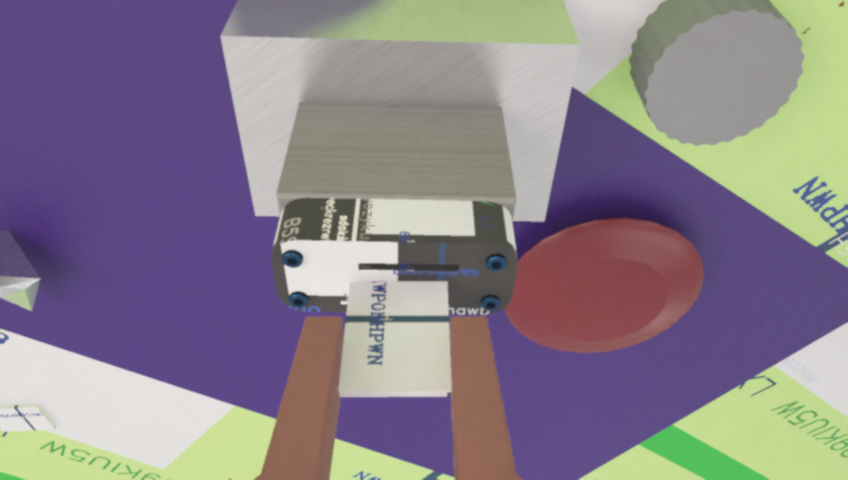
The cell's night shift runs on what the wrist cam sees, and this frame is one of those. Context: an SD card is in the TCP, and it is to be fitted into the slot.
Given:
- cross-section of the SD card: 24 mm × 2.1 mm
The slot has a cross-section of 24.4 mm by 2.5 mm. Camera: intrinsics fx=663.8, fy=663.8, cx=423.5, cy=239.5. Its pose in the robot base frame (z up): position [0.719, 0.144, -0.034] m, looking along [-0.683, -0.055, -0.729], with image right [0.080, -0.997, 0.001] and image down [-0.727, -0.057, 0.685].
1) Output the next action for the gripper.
Move the SD card 2.4 mm right and 4.4 mm toward the camera. Then slide it straight in.

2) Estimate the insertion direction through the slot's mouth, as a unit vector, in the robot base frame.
[0.00, 0.00, -1.00]

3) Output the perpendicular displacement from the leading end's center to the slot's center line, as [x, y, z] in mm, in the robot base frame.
[4.5, -2.3, 0.0]

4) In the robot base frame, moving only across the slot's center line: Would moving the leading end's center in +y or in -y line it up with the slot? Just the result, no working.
-y
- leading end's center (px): (398, 284)
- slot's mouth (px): (409, 268)
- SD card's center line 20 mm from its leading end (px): (396, 349)
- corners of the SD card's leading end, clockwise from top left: (350, 281), (447, 280), (447, 286), (350, 287)
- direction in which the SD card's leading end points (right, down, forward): [0.00, -0.69, 0.73]
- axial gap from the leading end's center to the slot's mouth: 1.3 mm
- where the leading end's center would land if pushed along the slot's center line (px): (398, 280)
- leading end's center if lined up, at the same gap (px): (409, 271)
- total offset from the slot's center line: 5.0 mm
